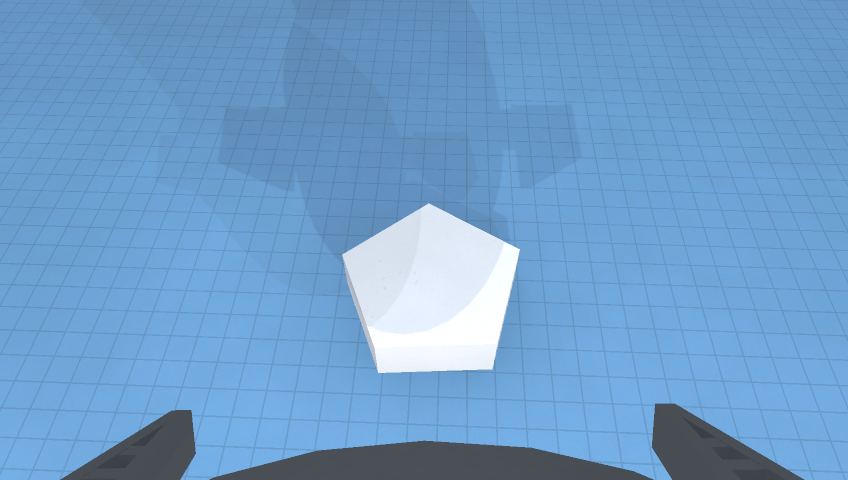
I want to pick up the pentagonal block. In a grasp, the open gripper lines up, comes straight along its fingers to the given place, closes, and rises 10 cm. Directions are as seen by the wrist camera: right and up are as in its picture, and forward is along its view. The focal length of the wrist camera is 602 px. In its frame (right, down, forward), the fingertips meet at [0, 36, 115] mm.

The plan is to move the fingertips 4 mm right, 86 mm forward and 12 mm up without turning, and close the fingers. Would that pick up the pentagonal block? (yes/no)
no
